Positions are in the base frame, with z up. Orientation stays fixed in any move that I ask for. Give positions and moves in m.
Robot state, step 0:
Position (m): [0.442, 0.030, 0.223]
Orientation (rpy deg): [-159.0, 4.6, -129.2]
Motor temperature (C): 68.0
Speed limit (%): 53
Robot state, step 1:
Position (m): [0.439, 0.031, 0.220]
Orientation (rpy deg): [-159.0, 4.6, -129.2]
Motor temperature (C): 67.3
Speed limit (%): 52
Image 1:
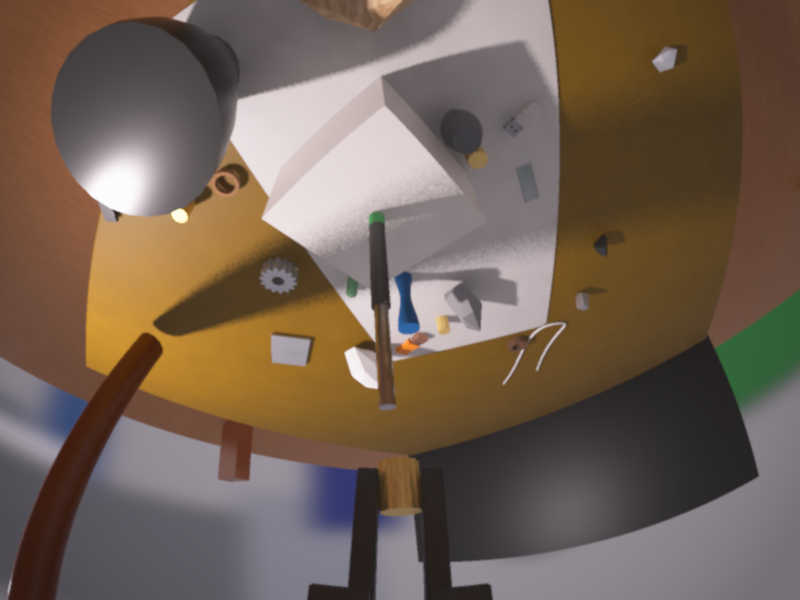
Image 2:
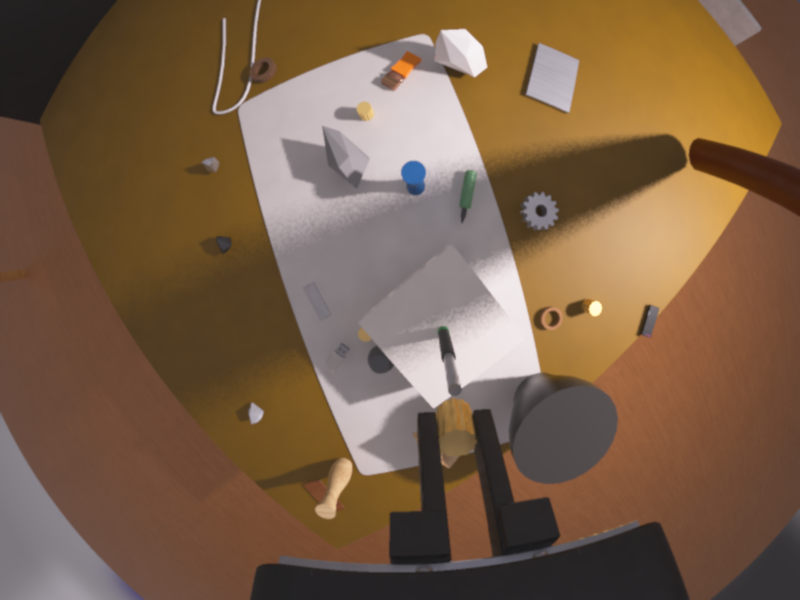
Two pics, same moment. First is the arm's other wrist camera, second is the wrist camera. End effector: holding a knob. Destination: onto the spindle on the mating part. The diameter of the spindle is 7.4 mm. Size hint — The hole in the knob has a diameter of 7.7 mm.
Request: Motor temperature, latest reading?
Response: 67.3 C
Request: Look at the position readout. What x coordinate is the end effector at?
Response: 0.439 m
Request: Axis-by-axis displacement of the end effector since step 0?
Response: [-0.003, 0.001, -0.003]
